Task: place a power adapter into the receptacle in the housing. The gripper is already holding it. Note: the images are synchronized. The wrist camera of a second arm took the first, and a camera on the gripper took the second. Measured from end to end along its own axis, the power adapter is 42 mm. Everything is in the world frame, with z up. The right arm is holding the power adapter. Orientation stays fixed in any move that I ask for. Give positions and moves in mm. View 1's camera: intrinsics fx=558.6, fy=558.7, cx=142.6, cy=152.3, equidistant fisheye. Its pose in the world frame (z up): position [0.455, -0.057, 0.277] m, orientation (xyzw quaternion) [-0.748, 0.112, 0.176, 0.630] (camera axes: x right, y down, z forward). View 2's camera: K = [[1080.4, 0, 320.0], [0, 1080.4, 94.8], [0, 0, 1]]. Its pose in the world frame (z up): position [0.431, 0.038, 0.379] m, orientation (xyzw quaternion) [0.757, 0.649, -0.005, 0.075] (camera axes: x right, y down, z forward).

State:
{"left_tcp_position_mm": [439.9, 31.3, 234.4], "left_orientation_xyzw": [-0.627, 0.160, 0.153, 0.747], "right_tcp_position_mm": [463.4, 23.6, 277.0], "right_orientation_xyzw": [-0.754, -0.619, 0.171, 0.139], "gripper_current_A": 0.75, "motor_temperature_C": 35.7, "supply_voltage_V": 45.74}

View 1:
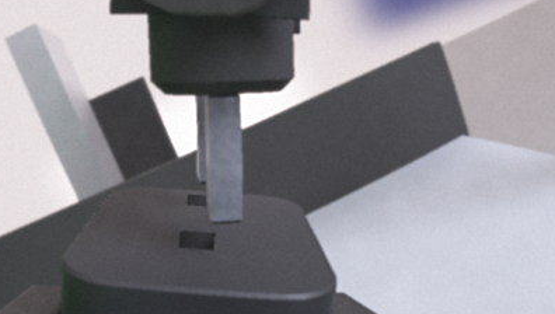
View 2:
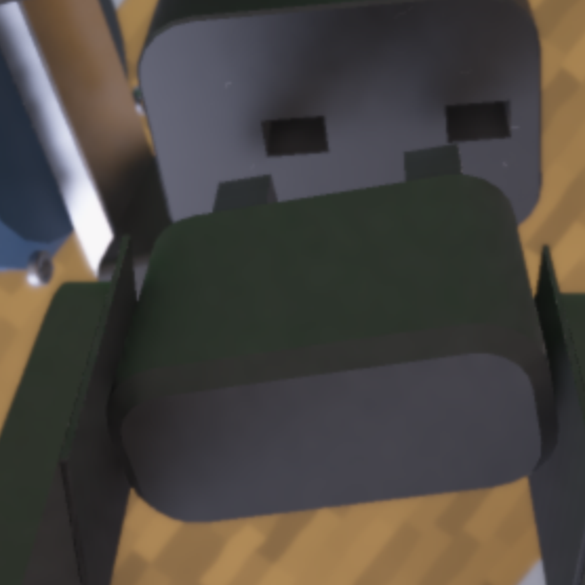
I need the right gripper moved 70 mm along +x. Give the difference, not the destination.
[70.0, 0.0, 0.0]
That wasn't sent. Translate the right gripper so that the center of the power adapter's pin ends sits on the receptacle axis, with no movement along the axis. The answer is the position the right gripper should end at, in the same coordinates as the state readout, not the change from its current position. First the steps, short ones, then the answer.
Now at [463.4, 23.6, 277.0]
Move by [-1.7, 5.9, 0.9]
x: 463.4 - 1.7 = 461.7
y: 23.6 + 5.9 = 29.5
z: 277.0 + 0.9 = 277.9
Final answer: [461.7, 29.5, 277.9]
